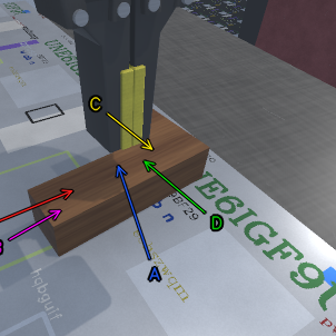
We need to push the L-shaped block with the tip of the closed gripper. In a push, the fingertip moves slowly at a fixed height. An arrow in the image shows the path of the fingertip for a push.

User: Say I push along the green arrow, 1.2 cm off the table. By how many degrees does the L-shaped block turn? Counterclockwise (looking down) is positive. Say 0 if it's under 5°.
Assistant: 27
